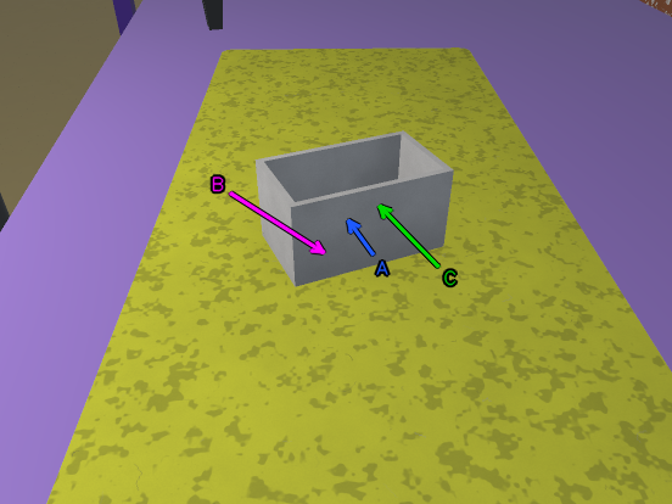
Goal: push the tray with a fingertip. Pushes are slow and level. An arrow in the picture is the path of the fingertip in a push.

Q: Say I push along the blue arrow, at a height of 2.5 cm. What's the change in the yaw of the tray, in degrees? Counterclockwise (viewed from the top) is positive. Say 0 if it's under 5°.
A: -12
